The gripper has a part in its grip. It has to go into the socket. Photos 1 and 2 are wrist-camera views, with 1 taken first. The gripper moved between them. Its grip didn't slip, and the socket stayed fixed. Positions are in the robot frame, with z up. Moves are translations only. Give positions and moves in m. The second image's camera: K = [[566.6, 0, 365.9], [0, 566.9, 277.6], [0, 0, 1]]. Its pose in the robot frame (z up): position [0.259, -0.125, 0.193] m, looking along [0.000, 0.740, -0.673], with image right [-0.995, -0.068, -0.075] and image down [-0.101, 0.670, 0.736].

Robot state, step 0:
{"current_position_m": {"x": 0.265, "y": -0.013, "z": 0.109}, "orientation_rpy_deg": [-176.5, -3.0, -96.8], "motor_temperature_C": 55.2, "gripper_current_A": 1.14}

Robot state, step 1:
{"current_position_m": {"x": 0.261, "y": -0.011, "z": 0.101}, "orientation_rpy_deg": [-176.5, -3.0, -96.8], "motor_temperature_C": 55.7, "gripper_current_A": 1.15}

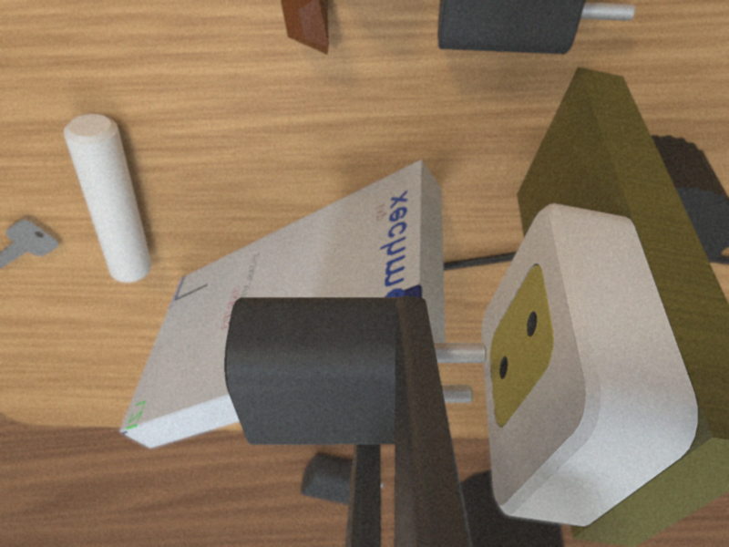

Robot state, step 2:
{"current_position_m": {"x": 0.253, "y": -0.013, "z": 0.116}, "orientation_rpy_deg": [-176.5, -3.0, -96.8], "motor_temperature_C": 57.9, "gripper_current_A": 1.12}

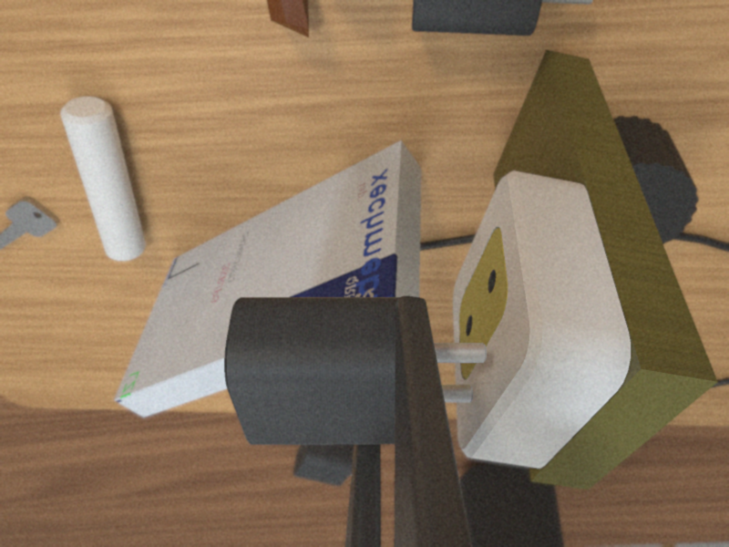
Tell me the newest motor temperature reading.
57.9 C

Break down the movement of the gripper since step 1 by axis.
{"x": -0.008, "y": -0.002, "z": 0.015}

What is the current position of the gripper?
{"x": 0.253, "y": -0.013, "z": 0.116}
